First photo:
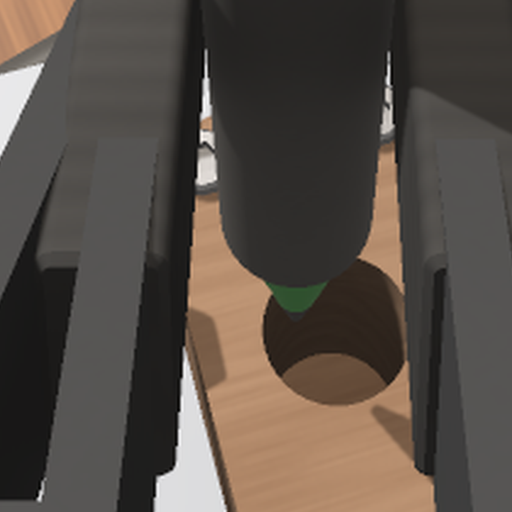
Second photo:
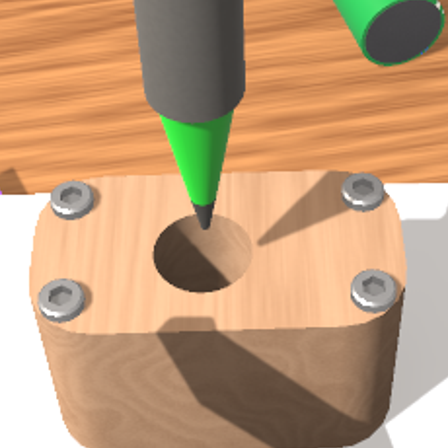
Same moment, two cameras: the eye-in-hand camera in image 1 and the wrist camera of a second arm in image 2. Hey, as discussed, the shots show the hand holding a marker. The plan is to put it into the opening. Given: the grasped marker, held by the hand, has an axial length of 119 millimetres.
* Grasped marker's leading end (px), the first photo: [295, 314]
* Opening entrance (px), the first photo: [337, 328]
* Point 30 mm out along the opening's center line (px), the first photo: [343, 226]
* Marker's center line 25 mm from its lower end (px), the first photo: [296, 224]
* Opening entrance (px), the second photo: [202, 252]
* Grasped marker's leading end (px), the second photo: [205, 226]
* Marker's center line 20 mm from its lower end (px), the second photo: [198, 130]
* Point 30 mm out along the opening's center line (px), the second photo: [192, 115]
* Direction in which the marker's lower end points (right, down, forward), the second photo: [0.00, 0.67, 0.74]
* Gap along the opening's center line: 12.0 mm
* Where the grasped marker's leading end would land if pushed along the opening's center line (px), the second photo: [209, 276]
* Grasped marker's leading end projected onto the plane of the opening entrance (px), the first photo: [295, 351]

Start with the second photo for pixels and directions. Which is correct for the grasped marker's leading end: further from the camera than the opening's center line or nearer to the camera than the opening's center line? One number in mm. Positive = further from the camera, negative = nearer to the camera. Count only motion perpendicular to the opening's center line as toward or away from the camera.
-4.7

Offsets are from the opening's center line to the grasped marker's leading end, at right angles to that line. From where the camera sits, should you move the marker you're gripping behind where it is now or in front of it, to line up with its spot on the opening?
Behind

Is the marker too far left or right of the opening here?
right

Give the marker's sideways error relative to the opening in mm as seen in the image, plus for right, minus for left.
+0.7 mm
